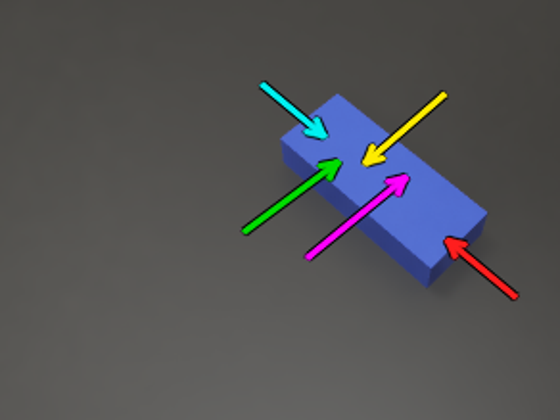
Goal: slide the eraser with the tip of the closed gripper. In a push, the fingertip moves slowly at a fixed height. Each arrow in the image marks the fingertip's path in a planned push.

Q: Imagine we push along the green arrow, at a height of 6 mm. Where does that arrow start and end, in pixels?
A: From (245, 231) to (337, 162)

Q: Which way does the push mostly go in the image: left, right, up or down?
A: right

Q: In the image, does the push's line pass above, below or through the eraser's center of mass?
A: Above it

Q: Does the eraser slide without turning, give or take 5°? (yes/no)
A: no
